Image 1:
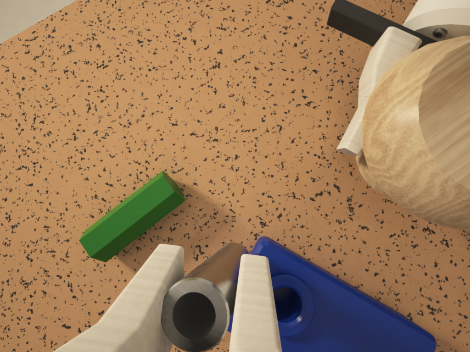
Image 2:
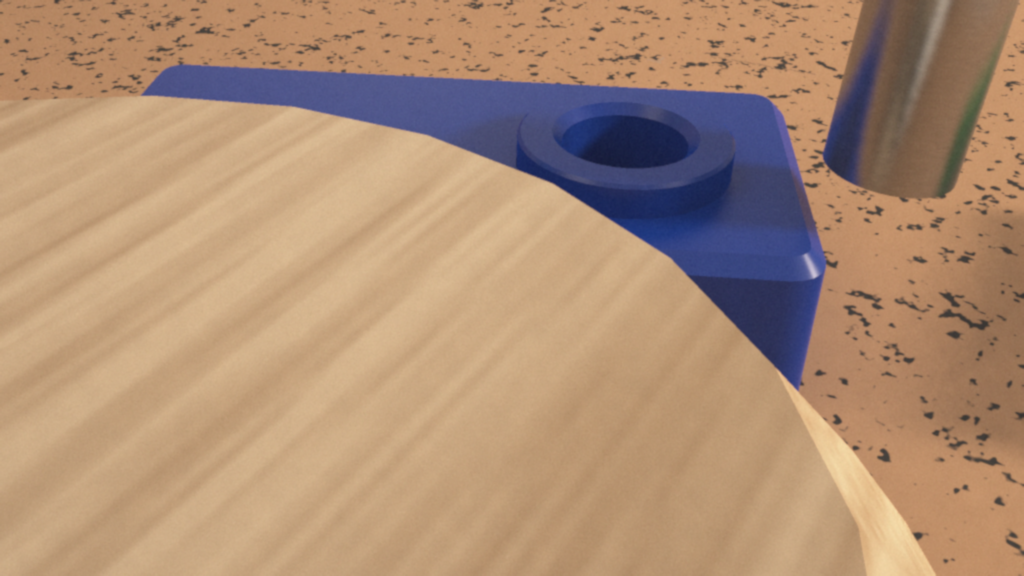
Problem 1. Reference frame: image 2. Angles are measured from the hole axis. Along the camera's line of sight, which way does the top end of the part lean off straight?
Away from the camera
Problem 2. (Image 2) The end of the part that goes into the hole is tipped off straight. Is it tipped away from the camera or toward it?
toward
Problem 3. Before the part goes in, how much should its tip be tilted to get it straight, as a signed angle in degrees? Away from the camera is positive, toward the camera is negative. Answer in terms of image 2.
+1.7°
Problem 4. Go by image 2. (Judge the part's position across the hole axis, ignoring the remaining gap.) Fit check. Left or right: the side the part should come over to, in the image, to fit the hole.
Left
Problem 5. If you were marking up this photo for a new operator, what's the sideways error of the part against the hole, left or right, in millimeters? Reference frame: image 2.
Right, 30.0 mm
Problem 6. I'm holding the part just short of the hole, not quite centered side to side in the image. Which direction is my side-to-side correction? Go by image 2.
Leftward.
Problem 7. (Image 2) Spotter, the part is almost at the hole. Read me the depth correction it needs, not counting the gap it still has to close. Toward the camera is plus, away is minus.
-0.9 mm
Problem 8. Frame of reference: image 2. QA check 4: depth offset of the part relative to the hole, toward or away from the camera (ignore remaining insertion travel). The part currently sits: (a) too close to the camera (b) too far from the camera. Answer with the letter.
a
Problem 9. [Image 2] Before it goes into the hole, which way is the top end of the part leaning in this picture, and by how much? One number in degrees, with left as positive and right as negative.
-3.0°
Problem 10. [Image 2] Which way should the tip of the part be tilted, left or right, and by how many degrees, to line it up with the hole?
Right, 3.0 degrees
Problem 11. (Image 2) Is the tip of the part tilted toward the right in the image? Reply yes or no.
no
